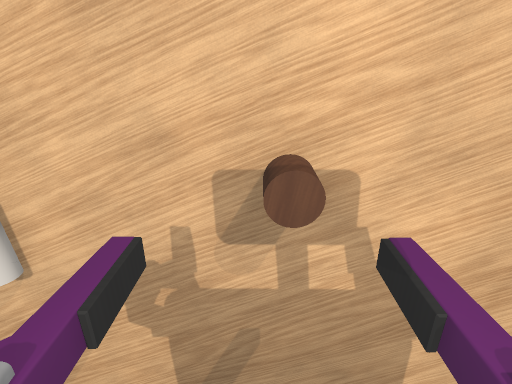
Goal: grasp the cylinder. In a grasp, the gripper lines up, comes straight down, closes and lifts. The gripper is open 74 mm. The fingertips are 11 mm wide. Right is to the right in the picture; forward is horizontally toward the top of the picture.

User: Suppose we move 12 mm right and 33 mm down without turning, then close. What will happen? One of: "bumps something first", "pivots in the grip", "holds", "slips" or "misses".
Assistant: holds

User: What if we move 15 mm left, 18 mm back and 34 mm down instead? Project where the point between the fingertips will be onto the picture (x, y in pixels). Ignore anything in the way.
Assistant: (227, 243)

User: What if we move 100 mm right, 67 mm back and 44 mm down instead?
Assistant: (446, 313)

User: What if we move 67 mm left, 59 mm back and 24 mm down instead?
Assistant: (117, 329)
